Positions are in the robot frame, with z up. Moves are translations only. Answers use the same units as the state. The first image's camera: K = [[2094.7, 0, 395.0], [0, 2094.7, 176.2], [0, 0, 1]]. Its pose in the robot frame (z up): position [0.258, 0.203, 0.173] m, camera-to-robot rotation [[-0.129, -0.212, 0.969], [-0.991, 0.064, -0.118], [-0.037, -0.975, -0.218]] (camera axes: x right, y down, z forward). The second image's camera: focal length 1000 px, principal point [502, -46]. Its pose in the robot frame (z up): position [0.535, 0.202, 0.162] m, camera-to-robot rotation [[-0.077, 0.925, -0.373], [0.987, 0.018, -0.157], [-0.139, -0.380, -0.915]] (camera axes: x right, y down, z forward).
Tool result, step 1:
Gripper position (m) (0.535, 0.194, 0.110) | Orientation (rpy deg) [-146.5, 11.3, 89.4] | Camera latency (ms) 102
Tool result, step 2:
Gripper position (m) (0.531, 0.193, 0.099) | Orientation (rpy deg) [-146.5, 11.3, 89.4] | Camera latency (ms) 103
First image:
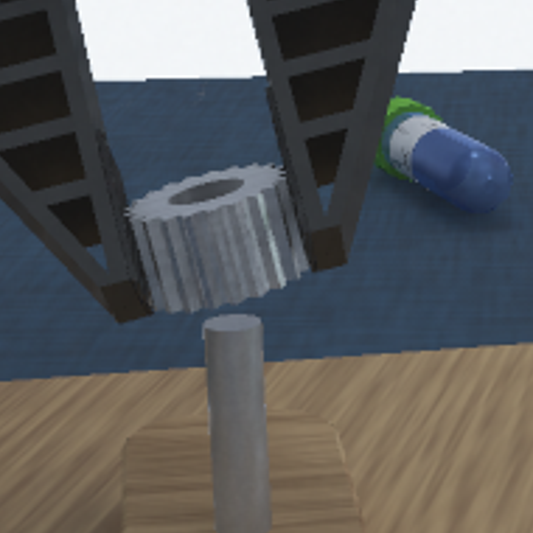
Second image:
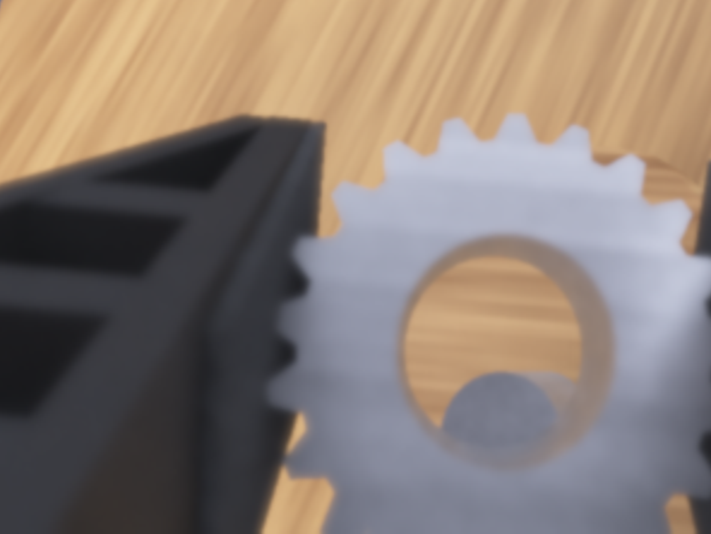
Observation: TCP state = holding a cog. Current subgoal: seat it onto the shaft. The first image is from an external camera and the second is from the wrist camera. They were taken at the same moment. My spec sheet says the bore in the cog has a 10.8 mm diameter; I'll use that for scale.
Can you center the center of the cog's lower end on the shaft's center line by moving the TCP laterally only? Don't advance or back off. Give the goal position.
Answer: (0.536, 0.193, 0.099)

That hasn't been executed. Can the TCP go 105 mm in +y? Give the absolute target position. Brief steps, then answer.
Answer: Now at (0.531, 0.193, 0.099)
Move by (0.000, 0.105, 0.000)
x: 0.531 + 0.000 = 0.531
y: 0.193 + 0.105 = 0.298
z: 0.099 + 0.000 = 0.099
So: (0.531, 0.298, 0.099)

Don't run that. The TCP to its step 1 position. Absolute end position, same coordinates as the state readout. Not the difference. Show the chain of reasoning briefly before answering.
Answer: Now at (0.531, 0.193, 0.099)
Move by (0.004, 0.001, 0.011)
x: 0.531 + 0.004 = 0.535
y: 0.193 + 0.001 = 0.194
z: 0.099 + 0.011 = 0.110
So: (0.535, 0.194, 0.110)
